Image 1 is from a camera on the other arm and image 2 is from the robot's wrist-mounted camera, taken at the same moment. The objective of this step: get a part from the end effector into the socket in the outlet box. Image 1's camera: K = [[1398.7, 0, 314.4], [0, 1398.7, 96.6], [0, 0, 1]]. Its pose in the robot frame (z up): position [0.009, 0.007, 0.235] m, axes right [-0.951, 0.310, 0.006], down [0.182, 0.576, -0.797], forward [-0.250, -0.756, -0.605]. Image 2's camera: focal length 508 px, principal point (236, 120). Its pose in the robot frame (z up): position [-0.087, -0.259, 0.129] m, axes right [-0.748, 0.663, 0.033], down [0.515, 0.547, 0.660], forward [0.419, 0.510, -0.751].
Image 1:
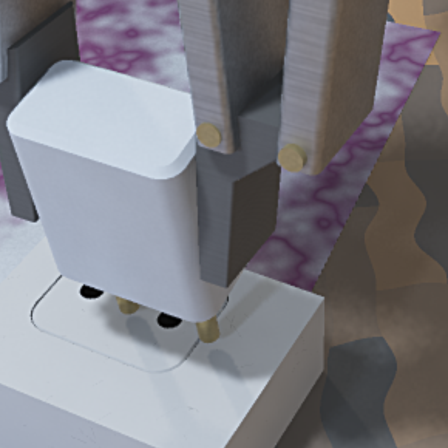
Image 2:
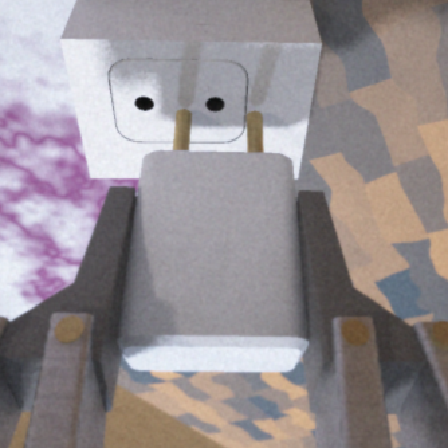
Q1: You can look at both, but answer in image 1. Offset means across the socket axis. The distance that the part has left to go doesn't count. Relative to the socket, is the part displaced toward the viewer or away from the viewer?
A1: Toward the viewer

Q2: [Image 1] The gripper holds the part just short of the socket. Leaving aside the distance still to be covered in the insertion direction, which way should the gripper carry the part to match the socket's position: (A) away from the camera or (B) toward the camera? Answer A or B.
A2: A

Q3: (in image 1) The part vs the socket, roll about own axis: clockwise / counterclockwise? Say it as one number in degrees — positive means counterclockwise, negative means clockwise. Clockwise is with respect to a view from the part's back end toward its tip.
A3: 0

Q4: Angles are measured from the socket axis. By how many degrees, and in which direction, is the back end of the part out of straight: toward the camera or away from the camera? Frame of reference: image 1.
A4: 7°, toward the camera

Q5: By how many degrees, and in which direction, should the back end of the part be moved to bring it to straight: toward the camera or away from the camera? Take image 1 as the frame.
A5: 7°, away from the camera

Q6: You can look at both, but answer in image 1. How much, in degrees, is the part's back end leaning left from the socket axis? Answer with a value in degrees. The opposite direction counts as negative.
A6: 7
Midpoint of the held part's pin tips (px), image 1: (169, 321)
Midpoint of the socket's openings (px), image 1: (130, 304)
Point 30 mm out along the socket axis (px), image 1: (119, 196)
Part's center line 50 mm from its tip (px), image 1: (124, 157)
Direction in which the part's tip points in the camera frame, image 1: [0.09, 0.70, 0.71]
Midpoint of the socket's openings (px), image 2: (179, 104)
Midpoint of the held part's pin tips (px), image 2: (219, 113)
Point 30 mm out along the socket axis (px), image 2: (173, 188)
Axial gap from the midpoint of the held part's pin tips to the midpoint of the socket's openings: 2 mm
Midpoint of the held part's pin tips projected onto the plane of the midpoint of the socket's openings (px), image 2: (219, 109)
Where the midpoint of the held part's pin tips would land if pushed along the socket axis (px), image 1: (169, 327)

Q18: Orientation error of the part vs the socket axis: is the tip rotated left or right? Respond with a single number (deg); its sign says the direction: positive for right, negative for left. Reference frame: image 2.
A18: 1
